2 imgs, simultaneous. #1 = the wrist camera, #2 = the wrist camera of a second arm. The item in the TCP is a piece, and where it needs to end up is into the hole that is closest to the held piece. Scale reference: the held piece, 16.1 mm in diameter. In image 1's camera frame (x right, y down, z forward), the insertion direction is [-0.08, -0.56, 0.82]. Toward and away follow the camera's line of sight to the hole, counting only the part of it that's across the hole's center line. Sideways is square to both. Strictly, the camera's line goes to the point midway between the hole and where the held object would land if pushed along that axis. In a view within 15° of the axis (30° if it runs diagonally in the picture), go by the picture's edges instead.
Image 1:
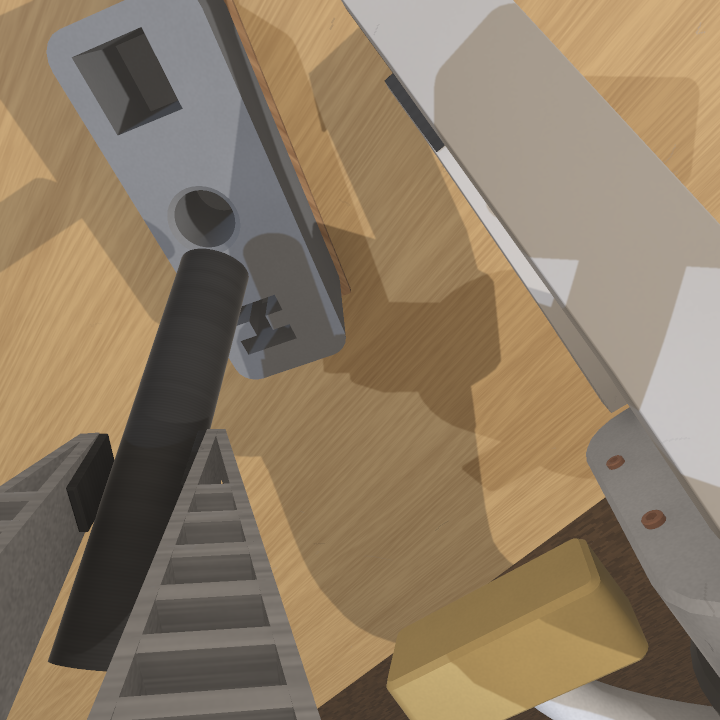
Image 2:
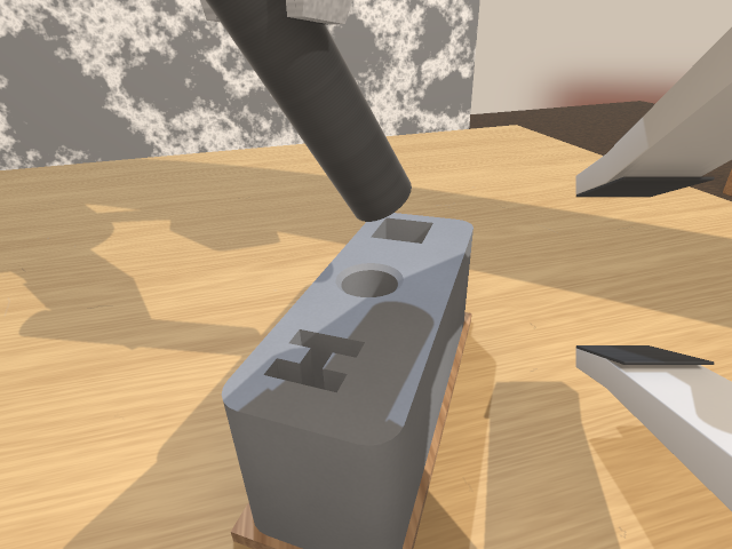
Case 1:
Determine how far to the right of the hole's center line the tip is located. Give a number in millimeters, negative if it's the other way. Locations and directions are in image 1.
6.9
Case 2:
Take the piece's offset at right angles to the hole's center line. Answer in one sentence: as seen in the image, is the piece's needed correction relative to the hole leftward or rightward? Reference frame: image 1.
Its needed correction is leftward.
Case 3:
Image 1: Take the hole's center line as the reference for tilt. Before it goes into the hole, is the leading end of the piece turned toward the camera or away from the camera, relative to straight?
toward
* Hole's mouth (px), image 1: (204, 221)
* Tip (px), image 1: (215, 269)
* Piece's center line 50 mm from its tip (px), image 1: (155, 476)
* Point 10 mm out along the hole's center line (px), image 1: (197, 235)
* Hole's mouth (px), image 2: (369, 279)
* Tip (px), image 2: (381, 198)
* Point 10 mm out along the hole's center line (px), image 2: (368, 248)
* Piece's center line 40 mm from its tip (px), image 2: (289, 48)
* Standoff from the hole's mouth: 26.9 mm
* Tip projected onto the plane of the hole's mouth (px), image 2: (382, 289)
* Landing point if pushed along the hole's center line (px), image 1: (229, 229)
